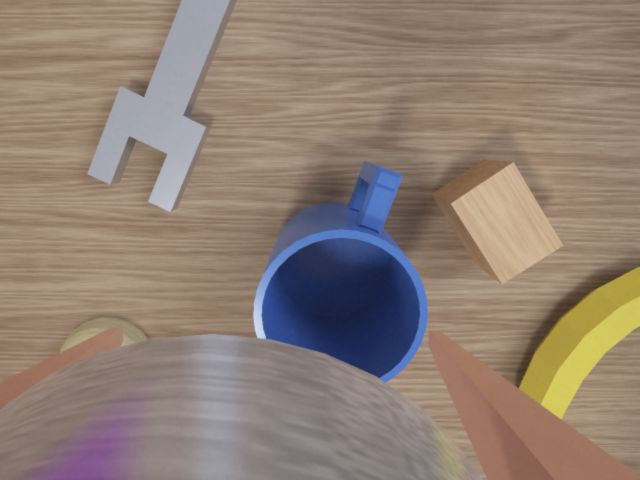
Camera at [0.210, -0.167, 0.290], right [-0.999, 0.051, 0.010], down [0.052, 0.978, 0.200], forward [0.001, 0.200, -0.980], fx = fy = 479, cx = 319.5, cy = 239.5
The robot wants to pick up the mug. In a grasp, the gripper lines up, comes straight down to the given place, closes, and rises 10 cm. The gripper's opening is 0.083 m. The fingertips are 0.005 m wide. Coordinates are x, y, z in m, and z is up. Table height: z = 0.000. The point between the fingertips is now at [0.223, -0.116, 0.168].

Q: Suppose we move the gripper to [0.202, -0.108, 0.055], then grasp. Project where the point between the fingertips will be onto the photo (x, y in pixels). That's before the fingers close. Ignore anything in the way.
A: [336, 260]

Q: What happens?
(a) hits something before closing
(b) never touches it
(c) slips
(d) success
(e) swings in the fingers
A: d

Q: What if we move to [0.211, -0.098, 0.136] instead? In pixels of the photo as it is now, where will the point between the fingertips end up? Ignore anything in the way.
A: [323, 346]
